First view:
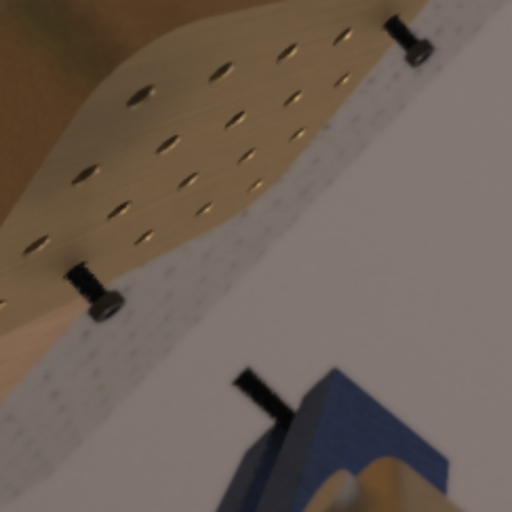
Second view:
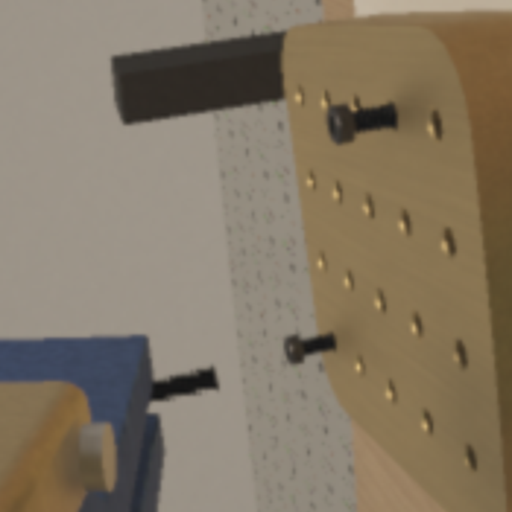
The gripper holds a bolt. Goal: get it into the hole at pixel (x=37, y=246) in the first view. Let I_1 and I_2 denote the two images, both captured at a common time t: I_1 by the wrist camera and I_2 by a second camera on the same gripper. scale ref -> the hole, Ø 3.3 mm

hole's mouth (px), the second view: [448, 242]
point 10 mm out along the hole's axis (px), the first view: [95, 311]
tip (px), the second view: [216, 377]
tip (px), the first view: [240, 374]
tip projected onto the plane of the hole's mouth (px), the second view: [455, 324]
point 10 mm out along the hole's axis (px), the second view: [360, 260]
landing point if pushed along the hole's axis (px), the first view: [77, 193]
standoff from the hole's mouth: 26.8 mm
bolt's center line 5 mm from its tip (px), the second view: [169, 388]
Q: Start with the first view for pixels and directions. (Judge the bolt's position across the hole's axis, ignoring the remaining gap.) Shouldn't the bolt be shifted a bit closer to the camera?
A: No
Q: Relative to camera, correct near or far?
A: Far
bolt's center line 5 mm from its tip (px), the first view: [273, 406]
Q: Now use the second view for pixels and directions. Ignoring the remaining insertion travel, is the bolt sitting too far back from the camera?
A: Yes.
